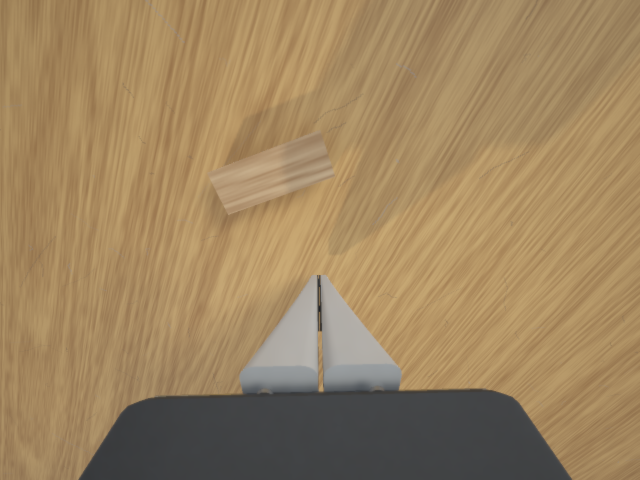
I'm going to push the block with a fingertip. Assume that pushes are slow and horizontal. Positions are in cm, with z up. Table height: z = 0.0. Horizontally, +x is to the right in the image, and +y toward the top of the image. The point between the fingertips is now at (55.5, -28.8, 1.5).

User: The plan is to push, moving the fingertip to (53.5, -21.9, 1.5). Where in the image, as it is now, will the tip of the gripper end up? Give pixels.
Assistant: (277, 156)

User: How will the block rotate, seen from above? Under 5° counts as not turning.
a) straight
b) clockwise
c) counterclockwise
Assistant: c
